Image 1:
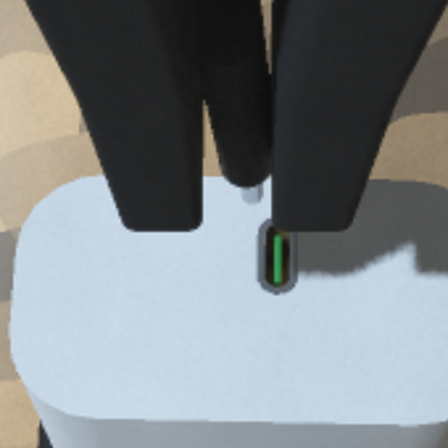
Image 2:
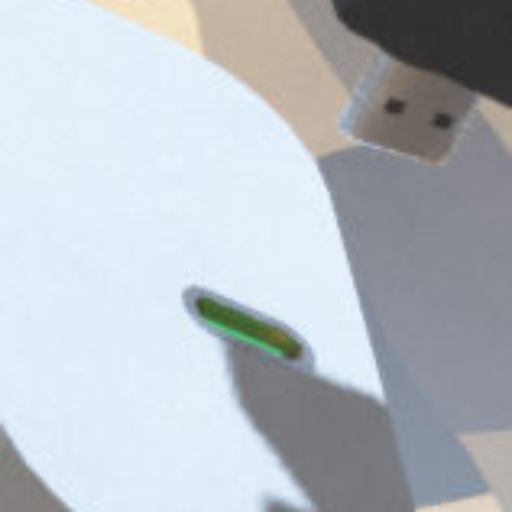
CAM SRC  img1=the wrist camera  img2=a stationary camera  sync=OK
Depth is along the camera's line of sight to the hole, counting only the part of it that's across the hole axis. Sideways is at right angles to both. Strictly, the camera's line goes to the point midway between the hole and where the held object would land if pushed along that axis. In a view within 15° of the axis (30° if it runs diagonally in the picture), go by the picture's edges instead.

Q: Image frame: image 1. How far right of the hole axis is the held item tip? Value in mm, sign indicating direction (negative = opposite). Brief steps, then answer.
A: Tip at (252, 170), hole at (277, 255)
Gap along the axis ≈ 15.4 mm
Pushed straight in, it lands at (250, 243)
Its miss has a component of 27.6 px left
Scale that way ≈ 7.88 px/mm
Offset = 27.6 / 7.88 = 3.5 mm
So: -3.5
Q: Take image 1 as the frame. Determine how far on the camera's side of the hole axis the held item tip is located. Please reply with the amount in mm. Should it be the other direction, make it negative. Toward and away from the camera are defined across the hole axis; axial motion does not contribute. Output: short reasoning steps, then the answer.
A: Image 1: tip at (252, 170), hole at (277, 255)
Image 2: tip at (391, 144), hole at (249, 329)
Let g be the gap along the axis, d the offset away from image 1's camera, and s the offset to the right in image 1
s ≈ -3.5 mm
In image 1 it looks 9.0 mm out along the axis: 0.51 g + 0.86 d + 0.02 s = 9.0
In image 2 it looks 15.3 mm out along the axis: 0.88 g + 0.23 d - 0.41 s = 15.3
Solving: g = 15.4 mm, d = 1.4 mm
So: -1.4
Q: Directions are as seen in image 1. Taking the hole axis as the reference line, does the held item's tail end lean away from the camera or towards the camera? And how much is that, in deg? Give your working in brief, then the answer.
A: If it were straight, the held item would be seen about 35° from end-on
It's seen about 27° from end-on
Its tail end leans 35 - 27 = 8° towards the camera, so its tip points away from the camera
So: towards, 8°
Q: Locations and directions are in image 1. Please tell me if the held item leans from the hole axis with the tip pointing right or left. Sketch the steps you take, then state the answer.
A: Tip at (252, 170)
20 mm back along its center line: (235, 71)
If it were straight, that would be at (254, 43)
The difference has a component of 17.8 px left
At about 10.5 px/mm, that's 17.8 / 10.5 = 1.7 mm
Its tail end leans asin(1.7 / 20) = 5° that way, so its tip points right
So: right
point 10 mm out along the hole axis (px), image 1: (280, 210)
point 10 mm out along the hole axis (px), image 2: (334, 225)
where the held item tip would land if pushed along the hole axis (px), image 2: (260, 305)
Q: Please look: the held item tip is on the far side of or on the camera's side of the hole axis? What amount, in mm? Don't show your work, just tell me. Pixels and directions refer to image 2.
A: far side, 3.8 mm
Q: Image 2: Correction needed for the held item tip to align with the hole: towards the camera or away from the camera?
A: towards
